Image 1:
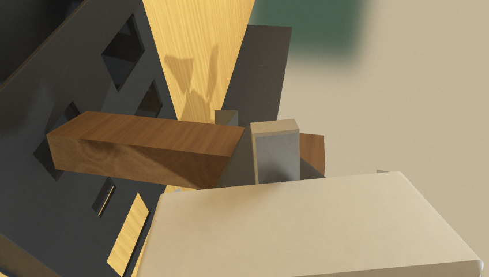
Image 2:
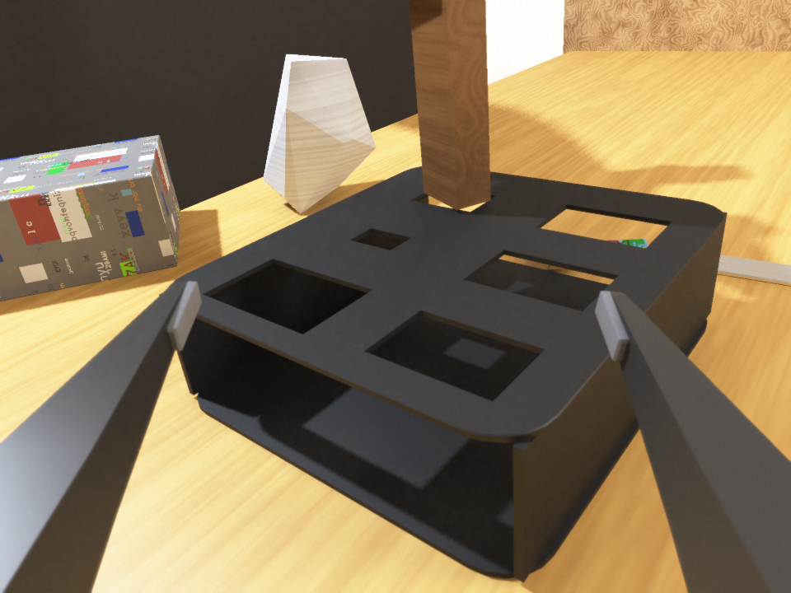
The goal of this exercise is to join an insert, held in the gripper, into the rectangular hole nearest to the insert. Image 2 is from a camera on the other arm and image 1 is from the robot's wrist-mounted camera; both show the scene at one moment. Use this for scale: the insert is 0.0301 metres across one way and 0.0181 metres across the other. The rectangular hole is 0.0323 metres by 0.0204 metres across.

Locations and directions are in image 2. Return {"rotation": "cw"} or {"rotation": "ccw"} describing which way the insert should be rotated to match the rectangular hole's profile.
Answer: {"rotation": "ccw"}
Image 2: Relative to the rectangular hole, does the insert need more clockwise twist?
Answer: No.
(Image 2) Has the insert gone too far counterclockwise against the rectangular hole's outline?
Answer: No
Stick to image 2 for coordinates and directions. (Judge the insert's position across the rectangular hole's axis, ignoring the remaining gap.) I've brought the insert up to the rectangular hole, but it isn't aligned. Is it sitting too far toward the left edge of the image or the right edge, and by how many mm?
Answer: The right edge, 1.7 mm
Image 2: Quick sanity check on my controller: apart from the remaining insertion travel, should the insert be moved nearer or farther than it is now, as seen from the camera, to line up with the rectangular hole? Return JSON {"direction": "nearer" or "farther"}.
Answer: {"direction": "farther"}
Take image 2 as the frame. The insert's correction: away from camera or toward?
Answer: Away from the camera.
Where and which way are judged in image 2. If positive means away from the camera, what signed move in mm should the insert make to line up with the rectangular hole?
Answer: +2.8 mm
